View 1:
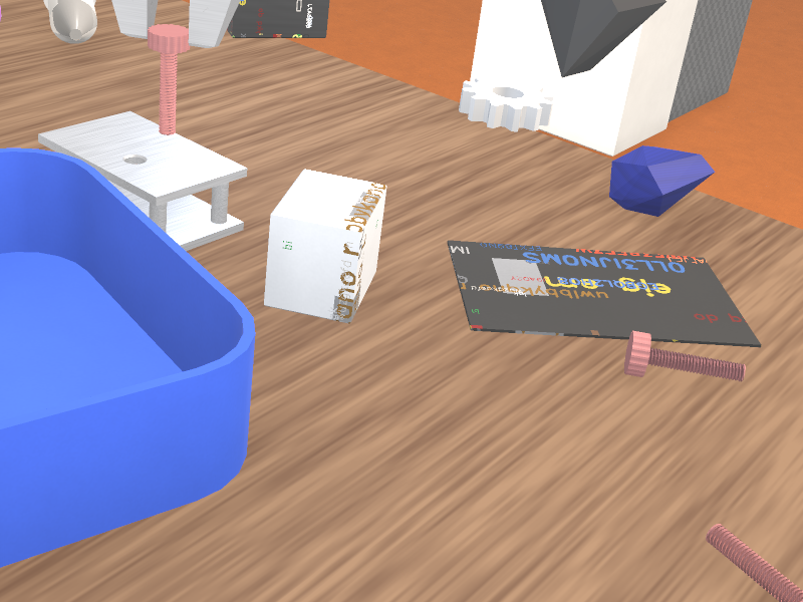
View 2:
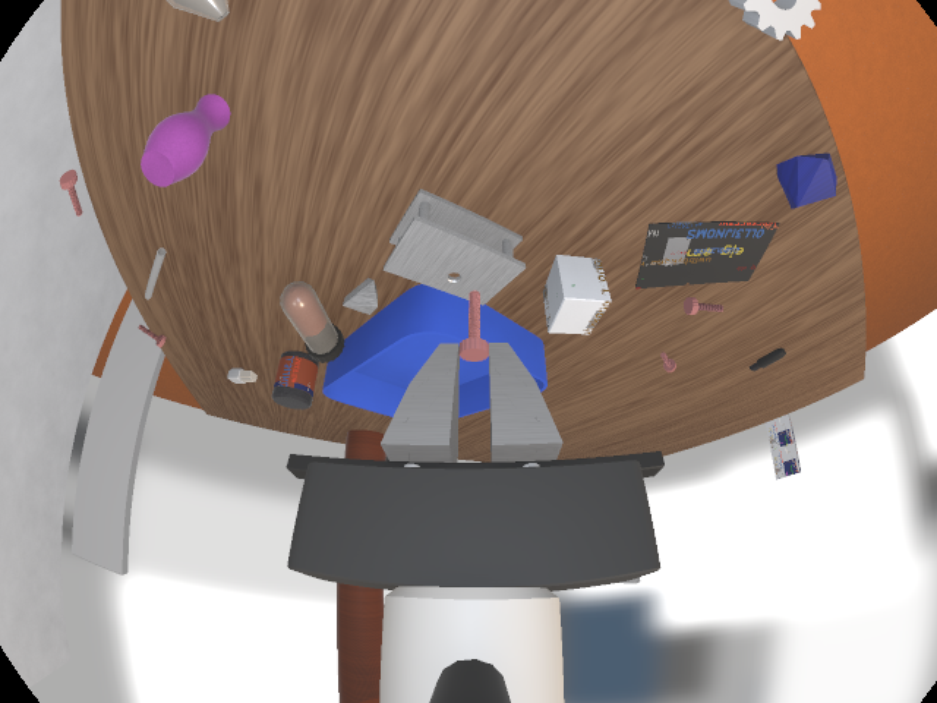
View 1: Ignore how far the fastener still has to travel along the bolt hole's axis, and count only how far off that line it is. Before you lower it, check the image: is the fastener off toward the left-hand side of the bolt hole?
No

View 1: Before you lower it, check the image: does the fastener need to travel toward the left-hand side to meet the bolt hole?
Yes

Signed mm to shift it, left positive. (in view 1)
9.2 mm

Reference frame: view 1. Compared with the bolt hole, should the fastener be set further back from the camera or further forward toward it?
Further back

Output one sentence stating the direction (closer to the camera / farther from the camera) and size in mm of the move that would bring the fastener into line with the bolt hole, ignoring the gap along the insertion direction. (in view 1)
Move it 2.2 mm farther from the camera.

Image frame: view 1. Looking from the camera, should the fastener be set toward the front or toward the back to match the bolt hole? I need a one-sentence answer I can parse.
It should be set toward the back.
